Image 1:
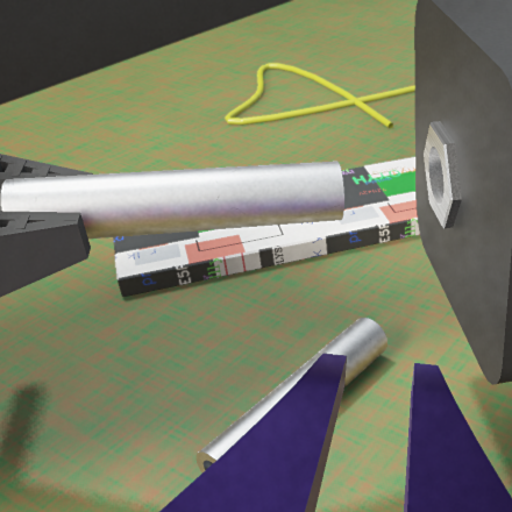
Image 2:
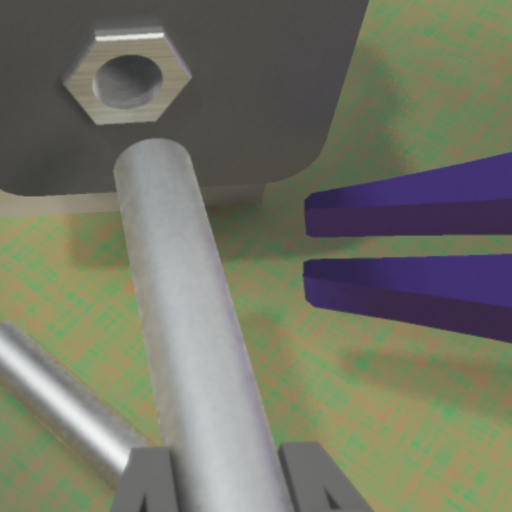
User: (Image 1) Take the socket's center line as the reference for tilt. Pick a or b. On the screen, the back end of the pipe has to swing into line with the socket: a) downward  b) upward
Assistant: a

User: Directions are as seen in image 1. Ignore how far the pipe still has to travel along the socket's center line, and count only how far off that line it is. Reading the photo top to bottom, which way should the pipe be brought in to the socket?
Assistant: Toward the top

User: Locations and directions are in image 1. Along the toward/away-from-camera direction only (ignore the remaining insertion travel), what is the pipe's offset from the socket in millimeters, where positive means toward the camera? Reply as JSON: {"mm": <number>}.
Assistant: {"mm": 1}

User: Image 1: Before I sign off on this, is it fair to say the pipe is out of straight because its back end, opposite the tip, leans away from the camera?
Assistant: No

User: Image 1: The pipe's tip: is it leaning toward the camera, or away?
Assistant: away
